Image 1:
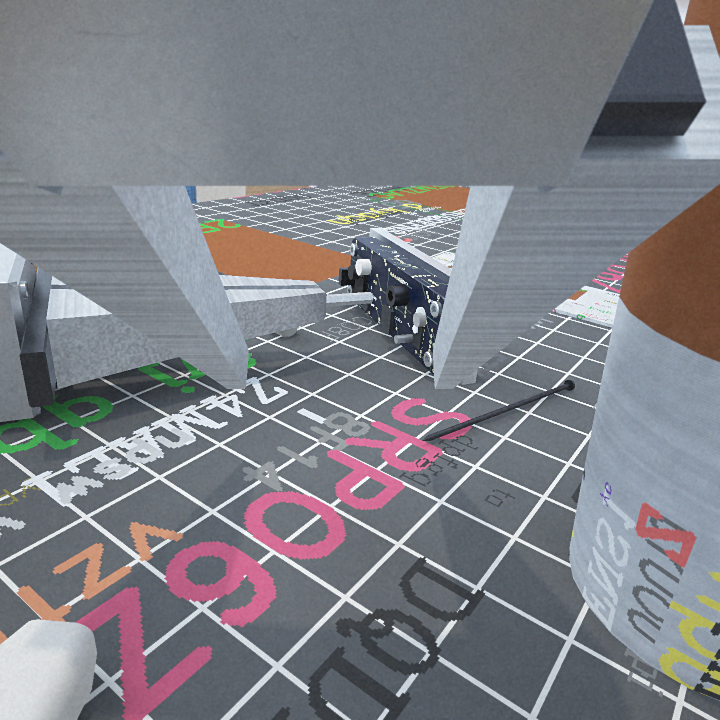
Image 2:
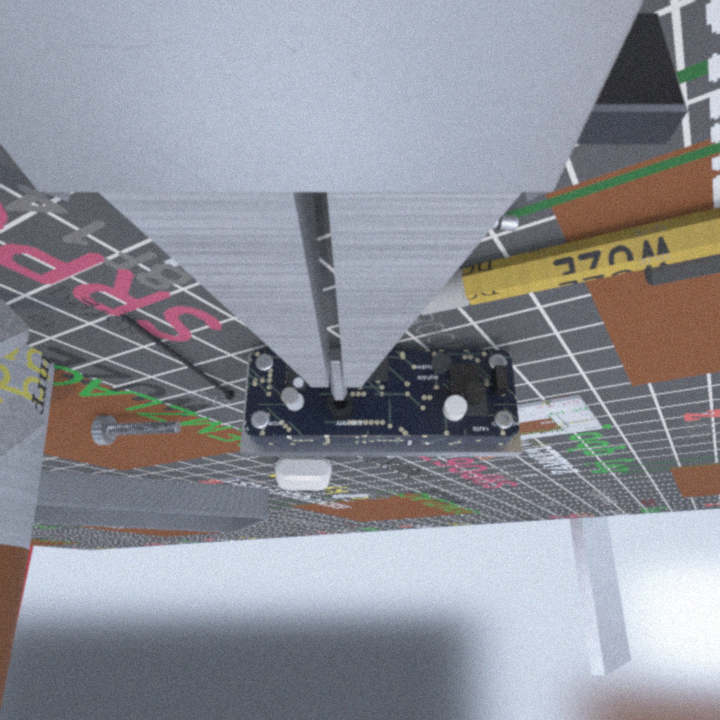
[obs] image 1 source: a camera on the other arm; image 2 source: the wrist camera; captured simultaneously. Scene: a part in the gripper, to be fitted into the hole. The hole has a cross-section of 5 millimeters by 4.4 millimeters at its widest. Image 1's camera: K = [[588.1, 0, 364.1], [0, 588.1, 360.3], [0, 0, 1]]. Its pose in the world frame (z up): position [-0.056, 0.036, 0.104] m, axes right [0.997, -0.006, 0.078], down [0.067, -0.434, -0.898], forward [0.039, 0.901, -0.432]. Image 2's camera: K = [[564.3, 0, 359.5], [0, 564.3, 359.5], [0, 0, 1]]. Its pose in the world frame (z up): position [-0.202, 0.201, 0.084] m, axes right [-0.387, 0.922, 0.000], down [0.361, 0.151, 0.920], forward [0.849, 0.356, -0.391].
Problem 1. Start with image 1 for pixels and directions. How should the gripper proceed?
It's lined up and straight, so guide it straight in.
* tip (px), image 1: (371, 297)
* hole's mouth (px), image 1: (390, 296)
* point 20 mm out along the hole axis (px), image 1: (344, 299)
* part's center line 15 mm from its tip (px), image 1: (336, 300)
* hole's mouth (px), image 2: (340, 403)
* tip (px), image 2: (339, 394)
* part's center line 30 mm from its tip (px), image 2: (335, 355)
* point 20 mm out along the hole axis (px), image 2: (338, 381)
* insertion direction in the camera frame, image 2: [0.00, 0.39, 0.92]
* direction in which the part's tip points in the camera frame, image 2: [0.00, 0.39, 0.92]
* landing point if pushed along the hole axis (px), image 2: (340, 402)
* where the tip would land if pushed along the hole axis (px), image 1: (390, 296)
